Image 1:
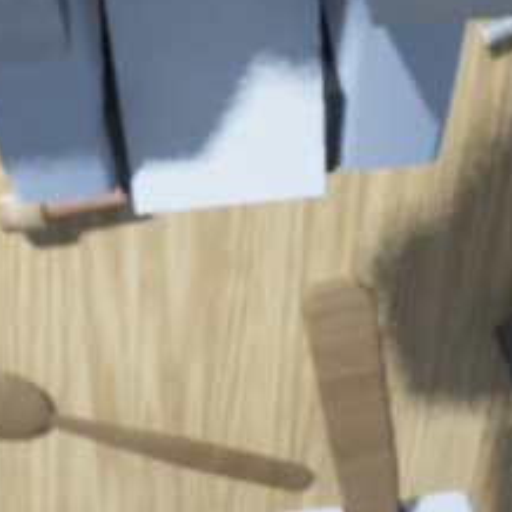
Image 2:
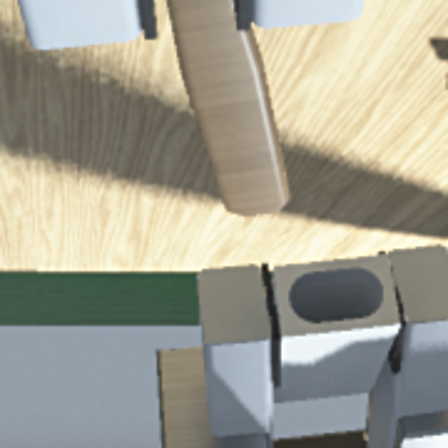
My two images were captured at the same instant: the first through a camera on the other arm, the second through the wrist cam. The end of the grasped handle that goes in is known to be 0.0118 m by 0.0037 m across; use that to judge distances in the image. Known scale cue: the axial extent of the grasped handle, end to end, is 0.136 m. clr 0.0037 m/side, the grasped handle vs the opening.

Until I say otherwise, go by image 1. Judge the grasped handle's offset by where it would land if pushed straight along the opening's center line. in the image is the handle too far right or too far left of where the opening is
too far right
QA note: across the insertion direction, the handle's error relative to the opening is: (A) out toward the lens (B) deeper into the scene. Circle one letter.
B
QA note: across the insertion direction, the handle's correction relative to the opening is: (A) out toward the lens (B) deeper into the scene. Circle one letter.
A
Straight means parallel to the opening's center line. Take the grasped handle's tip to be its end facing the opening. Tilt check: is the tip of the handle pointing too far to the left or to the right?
left
